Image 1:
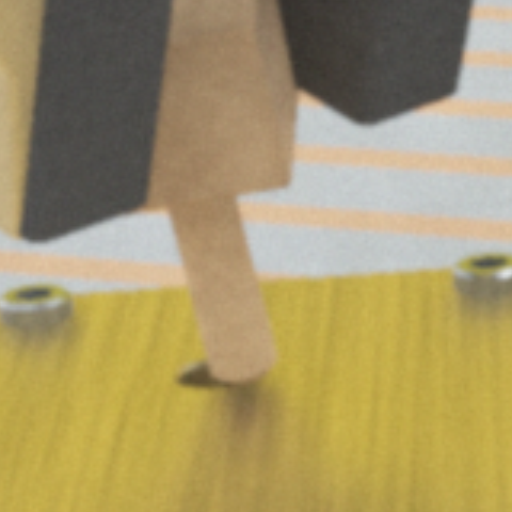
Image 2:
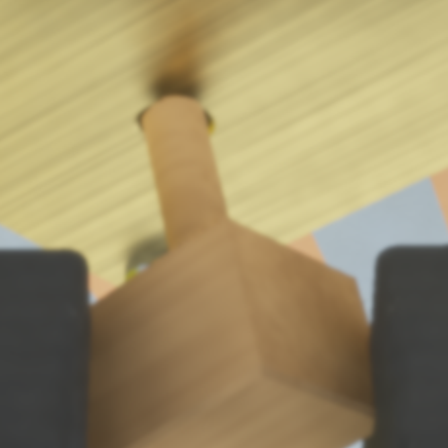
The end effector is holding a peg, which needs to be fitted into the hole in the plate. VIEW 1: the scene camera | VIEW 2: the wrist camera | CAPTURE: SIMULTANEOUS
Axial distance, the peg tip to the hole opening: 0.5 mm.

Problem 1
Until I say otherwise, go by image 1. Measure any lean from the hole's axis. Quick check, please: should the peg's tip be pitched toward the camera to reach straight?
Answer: Yes
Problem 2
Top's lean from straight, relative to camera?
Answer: 8° toward the camera.
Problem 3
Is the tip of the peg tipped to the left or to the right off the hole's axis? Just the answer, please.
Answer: Right
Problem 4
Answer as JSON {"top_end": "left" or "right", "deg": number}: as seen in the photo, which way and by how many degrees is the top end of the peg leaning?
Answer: {"top_end": "left", "deg": 8}
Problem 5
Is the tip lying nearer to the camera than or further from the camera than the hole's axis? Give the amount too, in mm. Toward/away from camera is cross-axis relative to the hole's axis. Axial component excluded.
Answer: 2.1 mm nearer
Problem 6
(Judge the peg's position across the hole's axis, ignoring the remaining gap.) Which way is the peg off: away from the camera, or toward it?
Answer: toward
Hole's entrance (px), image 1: (217, 372)
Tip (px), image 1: (246, 373)
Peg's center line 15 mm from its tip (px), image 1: (200, 196)
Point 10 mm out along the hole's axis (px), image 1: (203, 246)
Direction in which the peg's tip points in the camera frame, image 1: [0.17, 0.83, 0.53]
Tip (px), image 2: (170, 108)
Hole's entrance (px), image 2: (174, 125)
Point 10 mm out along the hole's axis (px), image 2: (172, 227)
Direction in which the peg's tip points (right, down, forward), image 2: [-0.26, -0.74, 0.62]
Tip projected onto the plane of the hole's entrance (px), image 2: (170, 103)
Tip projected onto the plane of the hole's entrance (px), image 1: (247, 379)
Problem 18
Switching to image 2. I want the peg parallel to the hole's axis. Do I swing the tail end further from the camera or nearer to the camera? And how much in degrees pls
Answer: 1° further
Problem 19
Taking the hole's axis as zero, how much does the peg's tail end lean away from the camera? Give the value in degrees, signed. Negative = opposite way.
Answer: -1
